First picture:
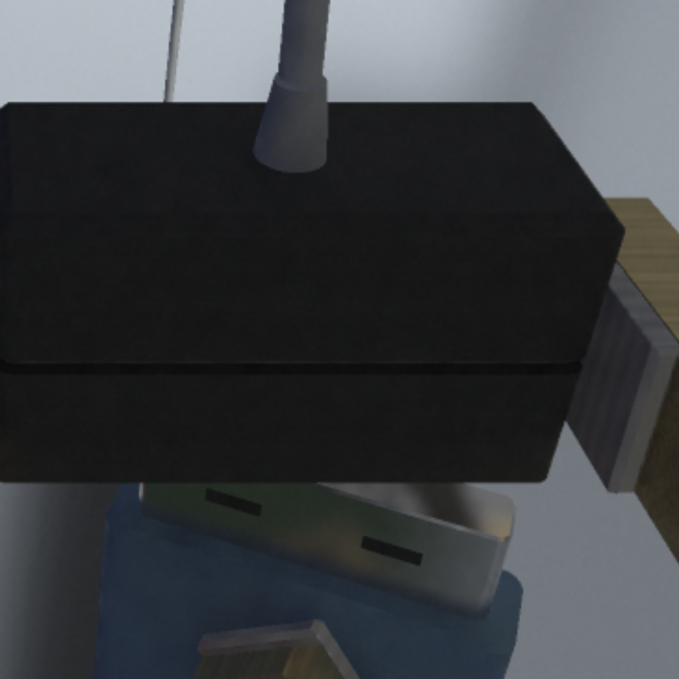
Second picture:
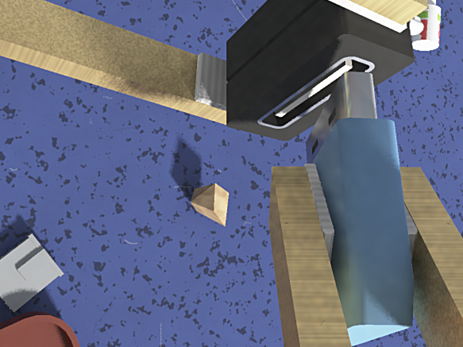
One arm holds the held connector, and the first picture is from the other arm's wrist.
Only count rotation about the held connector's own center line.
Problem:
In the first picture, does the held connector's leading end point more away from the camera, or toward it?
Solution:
toward
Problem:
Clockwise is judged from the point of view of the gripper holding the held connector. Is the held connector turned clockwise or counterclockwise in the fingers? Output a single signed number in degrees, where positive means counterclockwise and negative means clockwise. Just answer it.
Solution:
-4
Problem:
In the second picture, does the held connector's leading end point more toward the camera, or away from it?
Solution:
away
